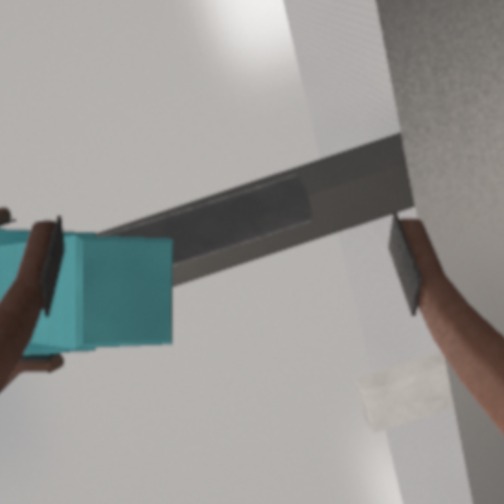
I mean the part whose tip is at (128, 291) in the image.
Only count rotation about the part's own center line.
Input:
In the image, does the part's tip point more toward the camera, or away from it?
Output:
Toward

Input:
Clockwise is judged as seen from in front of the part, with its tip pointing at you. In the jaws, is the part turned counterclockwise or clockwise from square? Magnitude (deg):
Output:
21° clockwise
